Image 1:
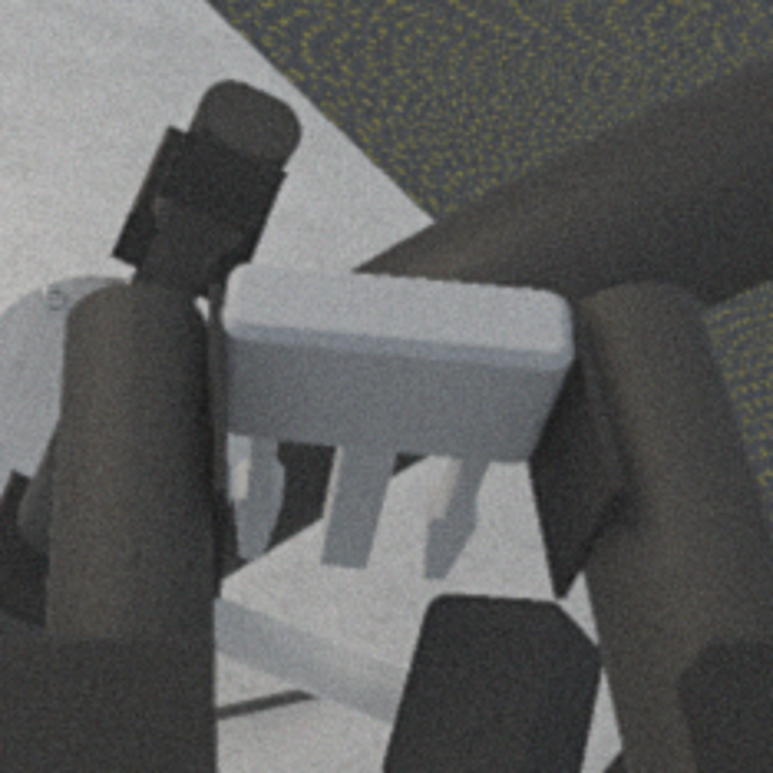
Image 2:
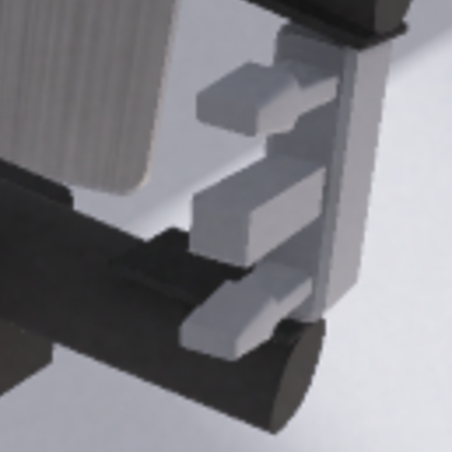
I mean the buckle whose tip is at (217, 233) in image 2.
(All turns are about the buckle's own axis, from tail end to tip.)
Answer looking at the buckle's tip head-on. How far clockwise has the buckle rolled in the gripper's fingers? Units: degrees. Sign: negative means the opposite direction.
-7
